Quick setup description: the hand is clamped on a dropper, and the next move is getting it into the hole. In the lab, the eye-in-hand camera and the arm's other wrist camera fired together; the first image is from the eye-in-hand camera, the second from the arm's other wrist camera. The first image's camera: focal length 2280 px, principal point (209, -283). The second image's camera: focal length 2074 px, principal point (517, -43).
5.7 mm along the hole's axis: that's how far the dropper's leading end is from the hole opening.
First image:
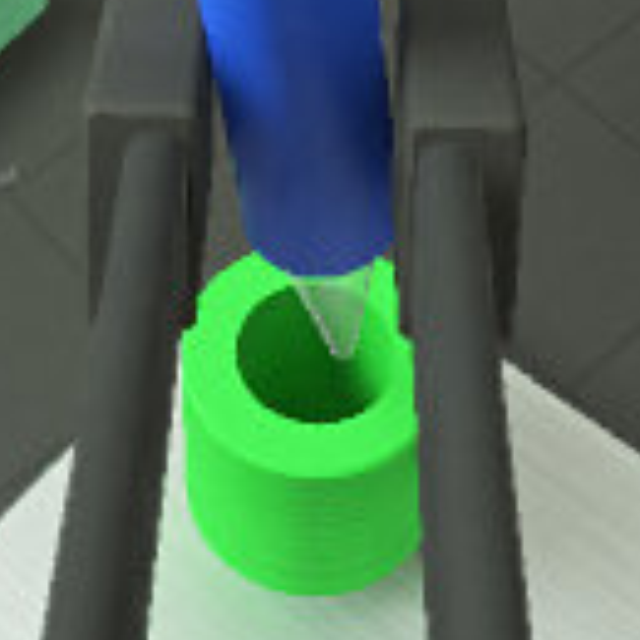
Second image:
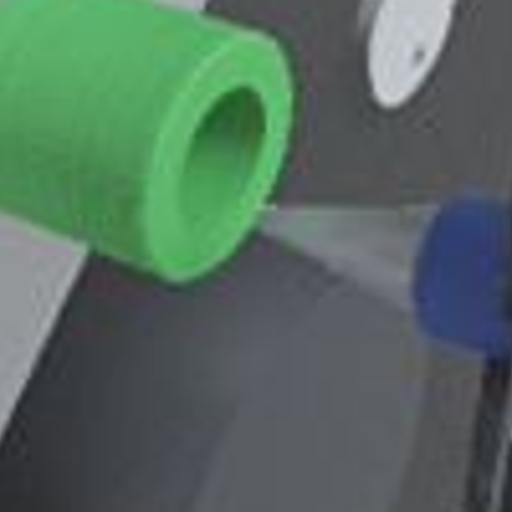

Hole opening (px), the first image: (315, 351)
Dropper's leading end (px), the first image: (344, 349)
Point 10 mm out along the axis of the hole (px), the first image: (318, 283)
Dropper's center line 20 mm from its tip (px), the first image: (320, 200)
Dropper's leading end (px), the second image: (254, 216)
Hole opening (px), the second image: (223, 159)
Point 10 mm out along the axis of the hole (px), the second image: (321, 196)
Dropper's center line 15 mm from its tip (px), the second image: (410, 255)
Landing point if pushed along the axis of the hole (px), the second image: (198, 195)
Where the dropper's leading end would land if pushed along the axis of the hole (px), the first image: (342, 387)
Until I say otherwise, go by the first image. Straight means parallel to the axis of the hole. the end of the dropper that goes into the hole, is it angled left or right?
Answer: right
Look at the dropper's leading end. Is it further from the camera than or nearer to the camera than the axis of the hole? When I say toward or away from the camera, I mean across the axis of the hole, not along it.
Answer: Nearer
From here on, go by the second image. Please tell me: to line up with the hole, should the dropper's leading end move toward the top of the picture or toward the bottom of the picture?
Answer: Up
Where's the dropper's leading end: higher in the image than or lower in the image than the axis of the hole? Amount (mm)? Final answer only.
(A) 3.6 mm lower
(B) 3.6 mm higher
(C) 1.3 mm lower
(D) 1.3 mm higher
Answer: A
